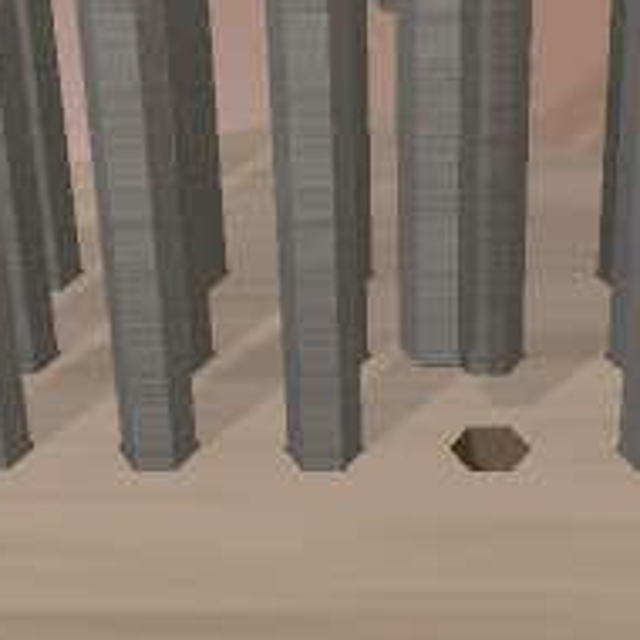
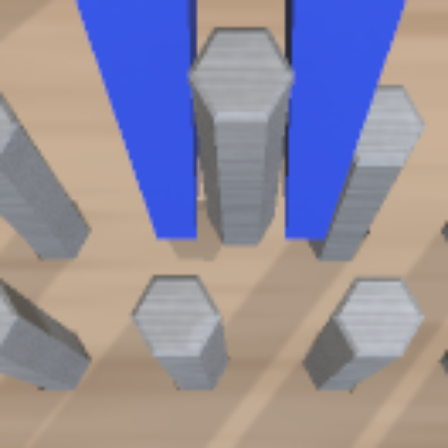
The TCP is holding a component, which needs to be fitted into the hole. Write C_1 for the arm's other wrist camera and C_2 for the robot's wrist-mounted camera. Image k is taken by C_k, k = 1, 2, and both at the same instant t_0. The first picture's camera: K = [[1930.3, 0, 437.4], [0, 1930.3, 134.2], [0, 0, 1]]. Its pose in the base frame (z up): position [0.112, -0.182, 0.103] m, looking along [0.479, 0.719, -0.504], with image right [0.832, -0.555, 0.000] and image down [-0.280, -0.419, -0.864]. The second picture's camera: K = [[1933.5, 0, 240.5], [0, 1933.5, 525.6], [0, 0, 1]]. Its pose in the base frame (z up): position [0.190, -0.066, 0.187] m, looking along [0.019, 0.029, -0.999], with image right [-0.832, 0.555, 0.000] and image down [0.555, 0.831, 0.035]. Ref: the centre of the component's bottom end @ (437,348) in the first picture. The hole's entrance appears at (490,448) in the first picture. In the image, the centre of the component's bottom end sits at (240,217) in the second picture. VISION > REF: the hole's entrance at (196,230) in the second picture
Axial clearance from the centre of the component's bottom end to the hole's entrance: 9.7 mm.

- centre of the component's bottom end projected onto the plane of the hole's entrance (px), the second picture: (240,230)
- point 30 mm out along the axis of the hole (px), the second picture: (187,184)
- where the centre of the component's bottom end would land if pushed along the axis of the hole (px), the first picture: (437,448)

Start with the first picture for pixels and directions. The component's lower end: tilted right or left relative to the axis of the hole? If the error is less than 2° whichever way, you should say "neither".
neither
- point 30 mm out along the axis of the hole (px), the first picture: (496,117)
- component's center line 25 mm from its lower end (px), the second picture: (240,176)

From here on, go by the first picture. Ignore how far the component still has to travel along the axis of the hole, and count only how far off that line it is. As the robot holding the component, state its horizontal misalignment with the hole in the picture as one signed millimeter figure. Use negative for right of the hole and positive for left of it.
+4.1 mm
